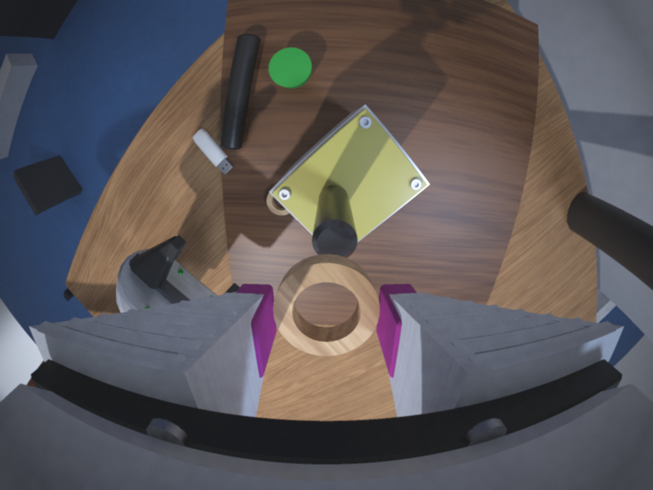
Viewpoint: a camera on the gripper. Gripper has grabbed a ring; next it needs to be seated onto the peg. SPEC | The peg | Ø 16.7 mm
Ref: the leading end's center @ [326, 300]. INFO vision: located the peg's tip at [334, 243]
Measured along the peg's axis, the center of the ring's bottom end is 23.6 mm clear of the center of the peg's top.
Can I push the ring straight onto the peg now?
No. Tilt the ring's back end 11° away from the camera, pivoting on its leading end. Shift the ring 0.3 cm right and 0.8 cm towards the camera. Then slide it straight on.
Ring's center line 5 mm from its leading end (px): [326, 308]
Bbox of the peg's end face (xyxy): [317, 226, 352, 259]
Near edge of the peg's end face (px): [335, 226]
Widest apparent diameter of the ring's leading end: 97 px
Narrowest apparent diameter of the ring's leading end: 86 px
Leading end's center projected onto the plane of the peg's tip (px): [327, 261]
